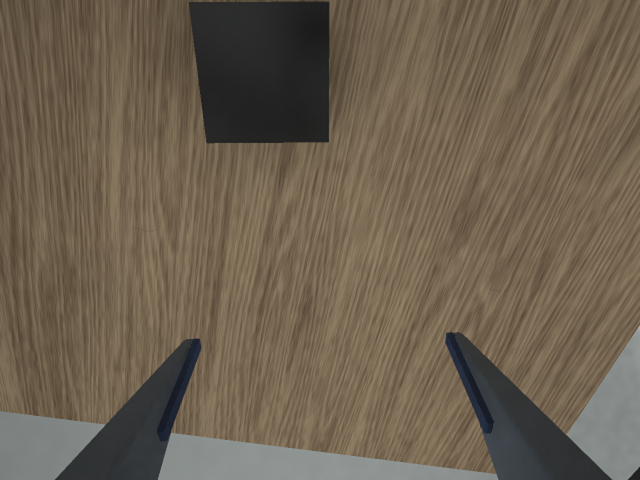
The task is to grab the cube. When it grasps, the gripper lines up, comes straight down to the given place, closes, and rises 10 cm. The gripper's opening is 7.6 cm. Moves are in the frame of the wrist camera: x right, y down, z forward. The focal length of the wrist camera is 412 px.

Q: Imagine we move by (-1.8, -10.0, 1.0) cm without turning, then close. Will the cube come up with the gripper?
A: Yes
